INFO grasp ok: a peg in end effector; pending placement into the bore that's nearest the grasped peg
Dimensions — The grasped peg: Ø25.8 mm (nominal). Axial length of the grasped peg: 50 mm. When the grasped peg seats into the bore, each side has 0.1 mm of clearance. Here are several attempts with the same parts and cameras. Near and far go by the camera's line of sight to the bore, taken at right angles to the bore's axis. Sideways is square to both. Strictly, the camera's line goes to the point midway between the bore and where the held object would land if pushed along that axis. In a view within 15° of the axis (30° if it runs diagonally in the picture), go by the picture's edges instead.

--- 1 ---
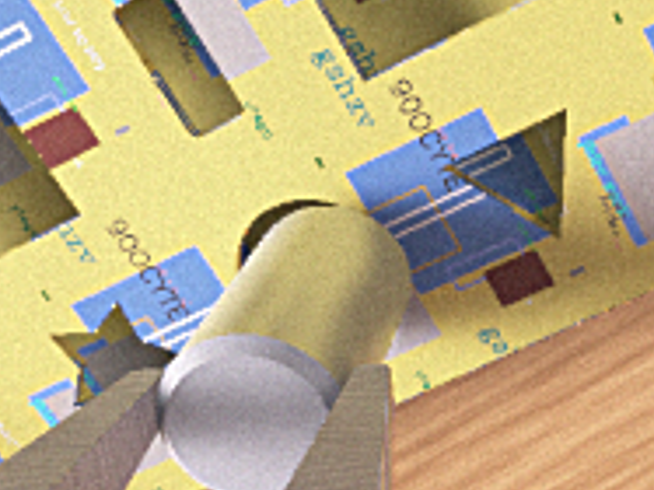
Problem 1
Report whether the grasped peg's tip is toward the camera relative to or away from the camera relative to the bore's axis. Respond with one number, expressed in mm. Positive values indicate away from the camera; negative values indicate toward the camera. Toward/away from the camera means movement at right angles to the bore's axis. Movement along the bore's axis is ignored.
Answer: -2.4
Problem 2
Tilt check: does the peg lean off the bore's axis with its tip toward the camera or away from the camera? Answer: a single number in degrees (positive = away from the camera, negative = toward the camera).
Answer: 0.0
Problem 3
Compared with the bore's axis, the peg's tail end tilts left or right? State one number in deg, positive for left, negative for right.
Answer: 0.0
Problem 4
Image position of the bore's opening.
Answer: [313, 271]
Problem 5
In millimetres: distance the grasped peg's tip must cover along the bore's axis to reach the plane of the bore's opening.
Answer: 1.4 mm

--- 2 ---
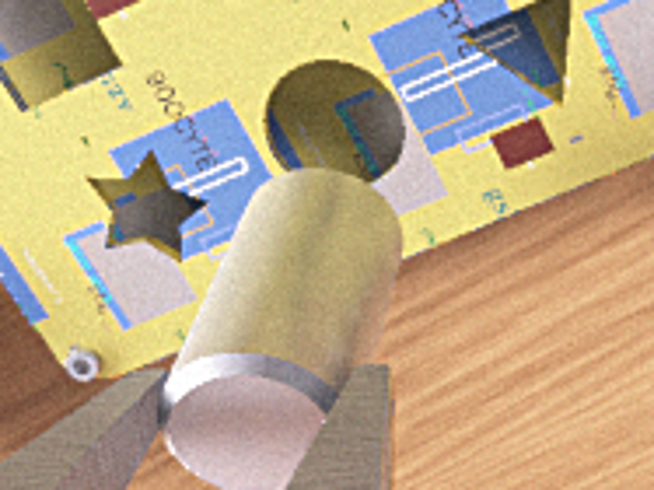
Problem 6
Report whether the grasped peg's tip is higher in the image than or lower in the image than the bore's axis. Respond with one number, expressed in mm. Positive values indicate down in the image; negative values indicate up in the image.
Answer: +8.0
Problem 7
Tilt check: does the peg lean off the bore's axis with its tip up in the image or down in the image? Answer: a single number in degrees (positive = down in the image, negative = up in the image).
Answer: -11.6
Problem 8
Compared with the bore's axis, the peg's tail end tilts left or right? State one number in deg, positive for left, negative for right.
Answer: -1.0
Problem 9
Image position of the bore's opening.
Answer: [334, 128]
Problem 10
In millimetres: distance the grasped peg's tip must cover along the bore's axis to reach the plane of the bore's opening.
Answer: 29.2 mm

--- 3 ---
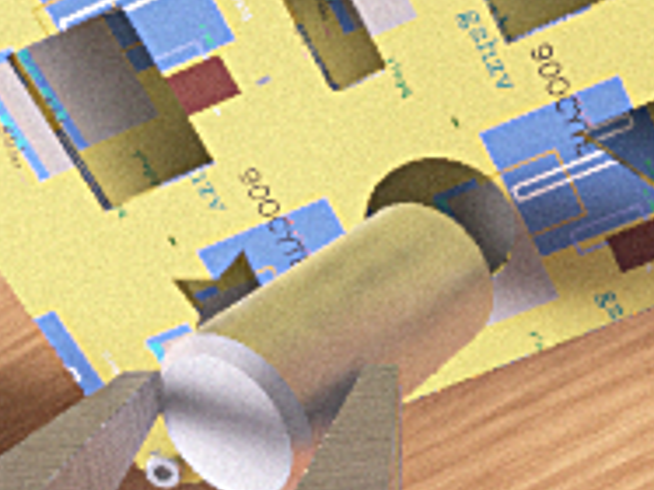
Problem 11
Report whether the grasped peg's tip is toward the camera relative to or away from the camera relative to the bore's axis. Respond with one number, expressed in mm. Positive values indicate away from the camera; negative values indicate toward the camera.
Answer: +2.7
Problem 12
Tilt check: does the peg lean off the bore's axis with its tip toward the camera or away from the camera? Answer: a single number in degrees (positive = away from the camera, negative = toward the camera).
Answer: -11.7
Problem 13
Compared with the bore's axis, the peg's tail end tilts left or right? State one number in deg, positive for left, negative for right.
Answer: +21.2
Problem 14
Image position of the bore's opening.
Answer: [439, 228]
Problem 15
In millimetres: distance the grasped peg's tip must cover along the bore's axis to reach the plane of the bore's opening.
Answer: 11.0 mm

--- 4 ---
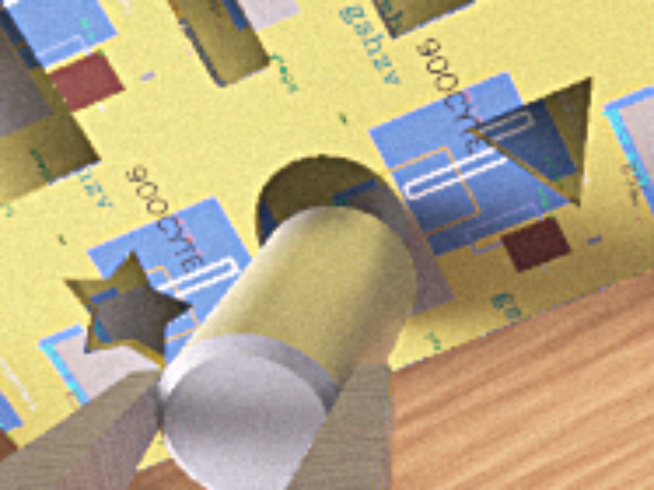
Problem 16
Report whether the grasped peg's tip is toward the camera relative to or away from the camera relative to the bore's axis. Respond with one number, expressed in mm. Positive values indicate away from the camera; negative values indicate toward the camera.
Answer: +4.2
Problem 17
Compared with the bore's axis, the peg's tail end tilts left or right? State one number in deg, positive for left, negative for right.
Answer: +0.6
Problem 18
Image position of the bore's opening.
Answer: [331, 227]
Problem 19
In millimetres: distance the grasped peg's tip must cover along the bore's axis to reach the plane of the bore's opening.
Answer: 4.2 mm
